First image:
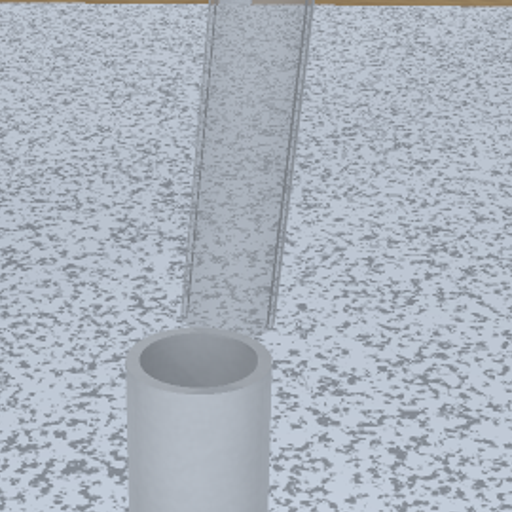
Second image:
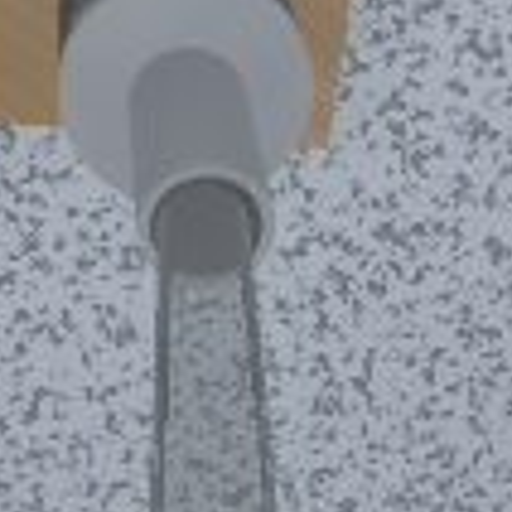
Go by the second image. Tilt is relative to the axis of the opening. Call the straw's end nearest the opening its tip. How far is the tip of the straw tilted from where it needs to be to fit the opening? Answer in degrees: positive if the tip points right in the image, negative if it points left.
+2°

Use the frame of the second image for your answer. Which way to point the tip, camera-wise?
Toward the camera.

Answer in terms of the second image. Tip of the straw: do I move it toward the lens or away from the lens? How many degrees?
Toward the lens, 5°

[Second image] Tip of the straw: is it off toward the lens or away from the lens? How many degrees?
Away from the lens, 5°

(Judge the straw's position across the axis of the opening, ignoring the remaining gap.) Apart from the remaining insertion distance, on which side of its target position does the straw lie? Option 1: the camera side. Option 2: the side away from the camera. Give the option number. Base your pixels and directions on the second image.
1

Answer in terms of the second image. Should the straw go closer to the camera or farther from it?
Farther
